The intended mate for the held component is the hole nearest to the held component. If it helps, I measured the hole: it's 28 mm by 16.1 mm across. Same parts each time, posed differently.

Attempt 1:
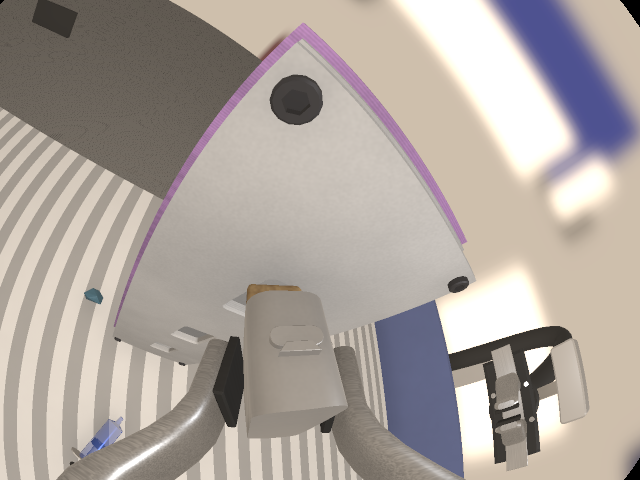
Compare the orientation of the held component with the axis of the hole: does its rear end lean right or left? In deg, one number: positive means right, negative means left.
9

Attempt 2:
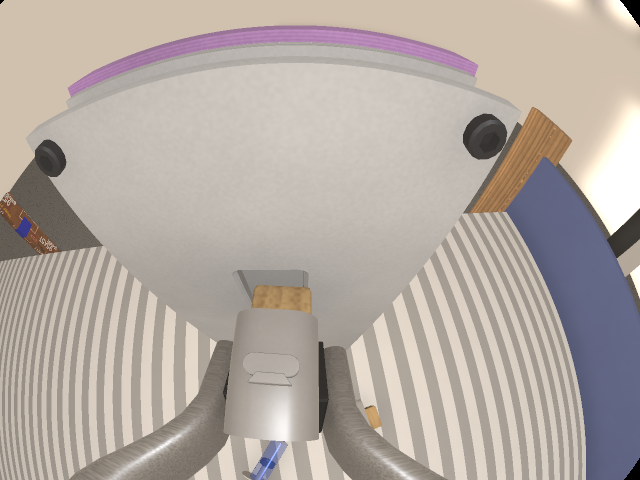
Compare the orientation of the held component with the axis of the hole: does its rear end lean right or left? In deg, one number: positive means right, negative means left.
-3

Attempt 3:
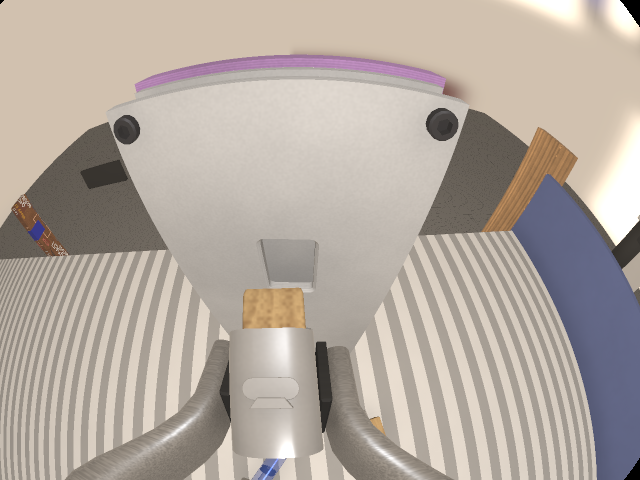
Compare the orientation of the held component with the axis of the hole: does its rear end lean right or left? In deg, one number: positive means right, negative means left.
6

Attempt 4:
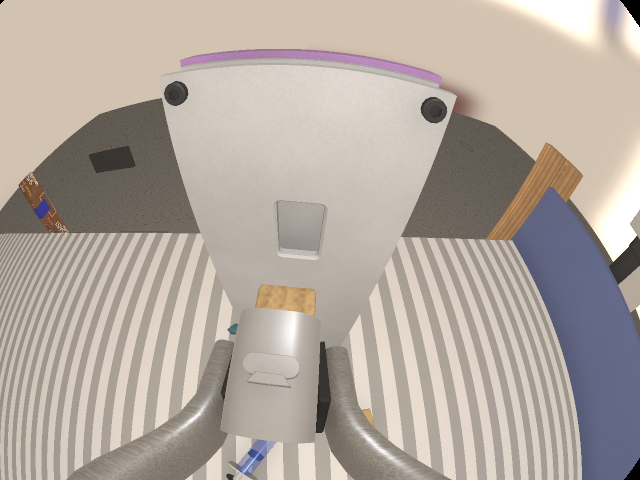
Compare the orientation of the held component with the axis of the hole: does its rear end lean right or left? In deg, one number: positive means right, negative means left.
0

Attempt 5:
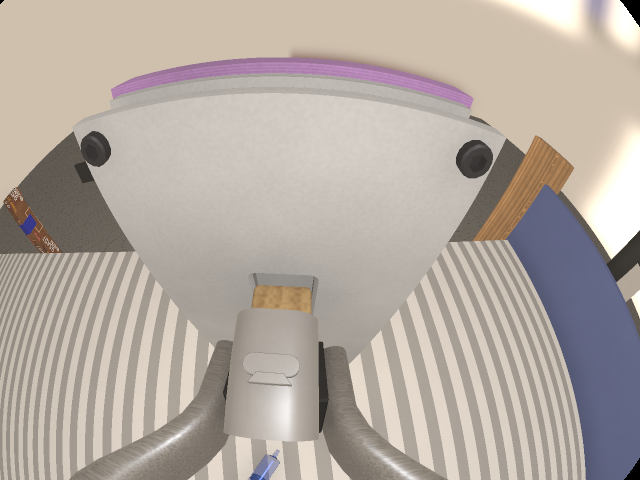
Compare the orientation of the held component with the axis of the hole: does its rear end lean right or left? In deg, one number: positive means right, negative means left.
0

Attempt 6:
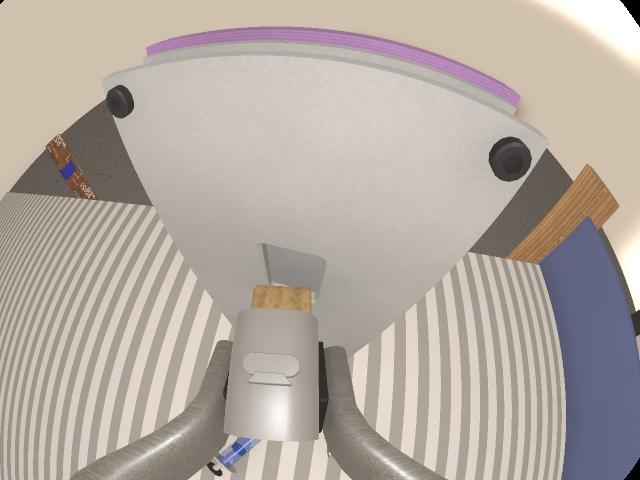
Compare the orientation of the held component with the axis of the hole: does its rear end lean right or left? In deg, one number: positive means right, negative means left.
12

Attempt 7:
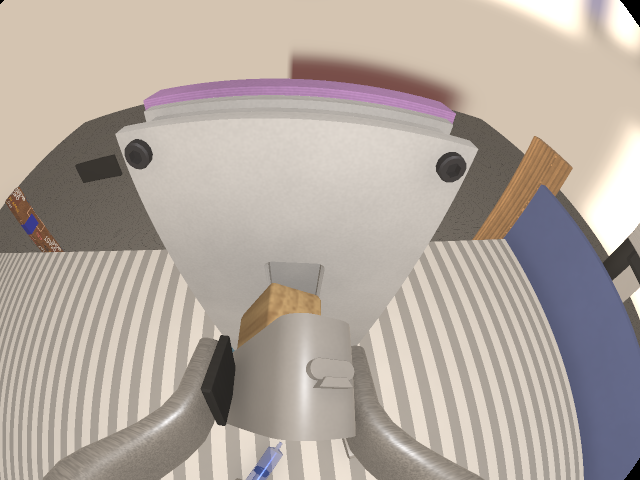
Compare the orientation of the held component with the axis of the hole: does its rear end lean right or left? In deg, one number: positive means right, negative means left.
0

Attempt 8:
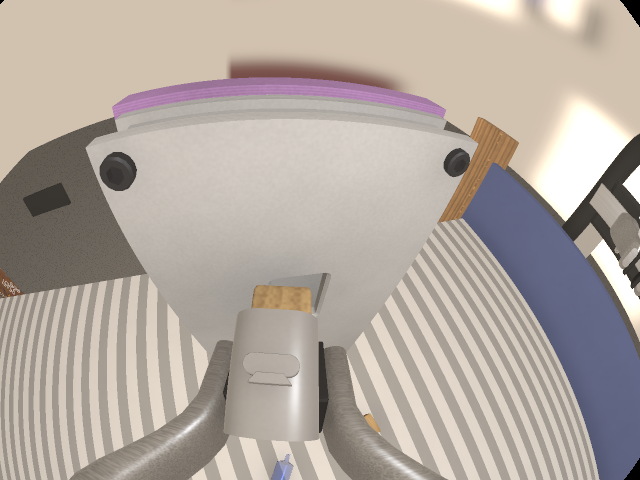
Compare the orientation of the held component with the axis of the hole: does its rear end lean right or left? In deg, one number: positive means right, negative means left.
-13
